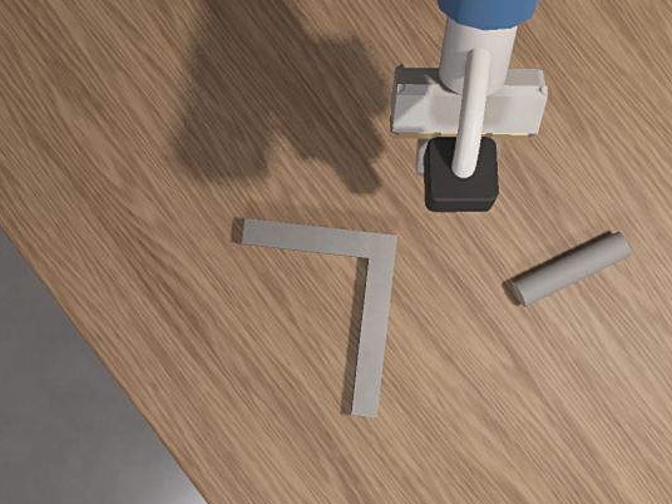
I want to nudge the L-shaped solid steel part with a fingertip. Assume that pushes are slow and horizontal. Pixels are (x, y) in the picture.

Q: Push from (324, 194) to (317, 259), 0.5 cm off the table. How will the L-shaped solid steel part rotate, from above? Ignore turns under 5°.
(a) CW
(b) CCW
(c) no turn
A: b
